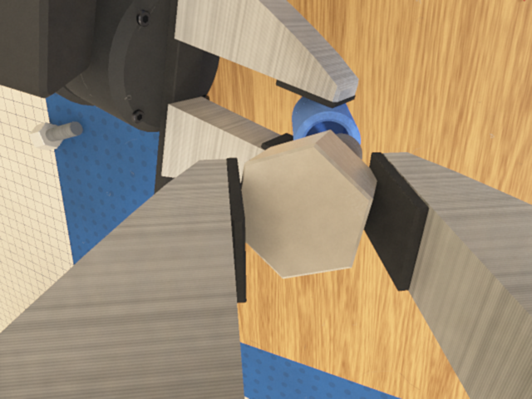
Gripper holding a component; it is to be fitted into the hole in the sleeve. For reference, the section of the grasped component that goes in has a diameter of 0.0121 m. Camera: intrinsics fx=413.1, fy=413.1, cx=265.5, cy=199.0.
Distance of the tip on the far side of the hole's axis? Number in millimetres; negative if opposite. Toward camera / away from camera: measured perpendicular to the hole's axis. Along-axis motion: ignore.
2

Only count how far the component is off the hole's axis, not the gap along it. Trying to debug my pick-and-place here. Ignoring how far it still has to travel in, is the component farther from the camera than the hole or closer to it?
Farther

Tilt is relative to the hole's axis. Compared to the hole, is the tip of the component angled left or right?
Right.

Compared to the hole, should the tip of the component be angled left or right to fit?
Left.

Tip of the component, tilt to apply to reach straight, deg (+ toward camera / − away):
17°

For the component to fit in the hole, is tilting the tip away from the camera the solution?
No

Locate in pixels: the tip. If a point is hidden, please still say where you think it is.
[340, 155]

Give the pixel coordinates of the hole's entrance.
[327, 144]

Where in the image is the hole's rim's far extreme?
[333, 163]

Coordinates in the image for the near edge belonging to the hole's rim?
[320, 123]

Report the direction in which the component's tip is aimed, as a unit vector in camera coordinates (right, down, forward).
[0.30, -0.29, 0.91]

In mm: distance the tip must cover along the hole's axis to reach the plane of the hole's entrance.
6 mm

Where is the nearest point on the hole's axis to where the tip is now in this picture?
[329, 152]

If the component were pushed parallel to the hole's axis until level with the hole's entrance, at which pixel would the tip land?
[337, 146]

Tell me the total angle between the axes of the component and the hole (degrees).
20°
